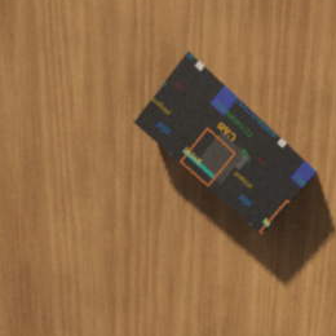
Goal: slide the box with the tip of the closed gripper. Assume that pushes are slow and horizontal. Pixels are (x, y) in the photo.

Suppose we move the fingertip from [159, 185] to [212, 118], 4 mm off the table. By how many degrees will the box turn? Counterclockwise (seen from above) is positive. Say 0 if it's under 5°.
-40
